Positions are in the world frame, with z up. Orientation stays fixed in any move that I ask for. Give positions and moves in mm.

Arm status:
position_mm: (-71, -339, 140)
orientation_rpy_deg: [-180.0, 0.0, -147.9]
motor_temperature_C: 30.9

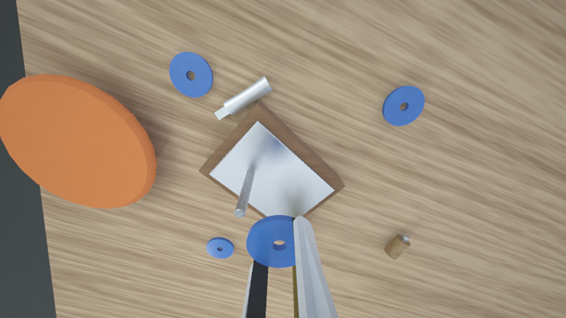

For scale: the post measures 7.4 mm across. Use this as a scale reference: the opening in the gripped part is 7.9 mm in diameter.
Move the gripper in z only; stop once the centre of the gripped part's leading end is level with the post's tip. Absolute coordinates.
(-71, -339, 120)
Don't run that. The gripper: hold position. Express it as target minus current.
(0, 0, 0)
